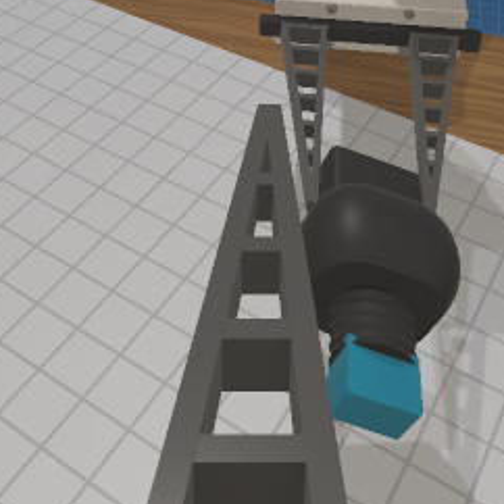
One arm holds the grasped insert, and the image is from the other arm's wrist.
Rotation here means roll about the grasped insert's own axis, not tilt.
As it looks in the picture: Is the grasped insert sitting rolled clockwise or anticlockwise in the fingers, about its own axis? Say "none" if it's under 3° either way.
Clockwise
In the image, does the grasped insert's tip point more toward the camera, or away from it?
Toward
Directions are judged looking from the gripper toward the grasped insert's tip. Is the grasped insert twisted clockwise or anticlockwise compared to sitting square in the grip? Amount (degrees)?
19° anticlockwise
